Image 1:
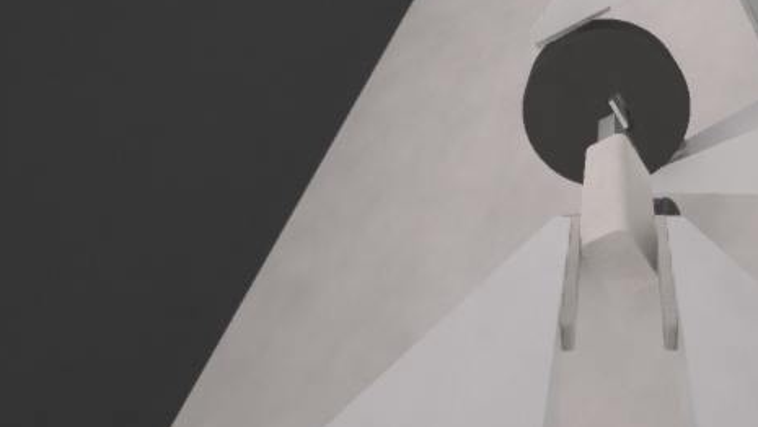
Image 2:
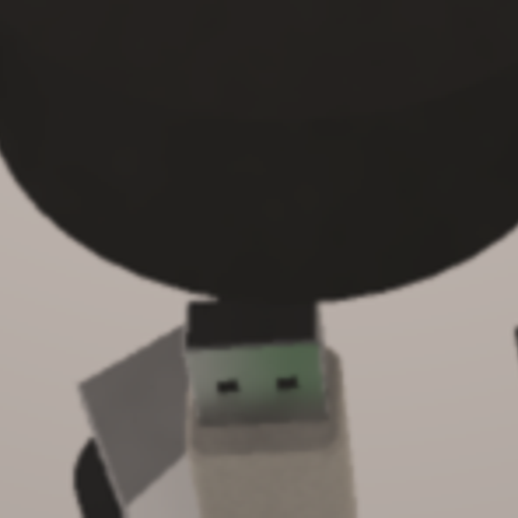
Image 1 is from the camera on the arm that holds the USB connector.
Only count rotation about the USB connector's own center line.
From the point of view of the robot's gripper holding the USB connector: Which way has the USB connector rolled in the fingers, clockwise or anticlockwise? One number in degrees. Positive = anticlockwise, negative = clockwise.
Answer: 28.0
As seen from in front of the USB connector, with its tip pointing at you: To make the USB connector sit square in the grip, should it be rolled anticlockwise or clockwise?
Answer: anticlockwise
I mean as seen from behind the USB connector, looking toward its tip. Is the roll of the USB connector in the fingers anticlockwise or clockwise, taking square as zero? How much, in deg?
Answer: 28.0 deg anticlockwise
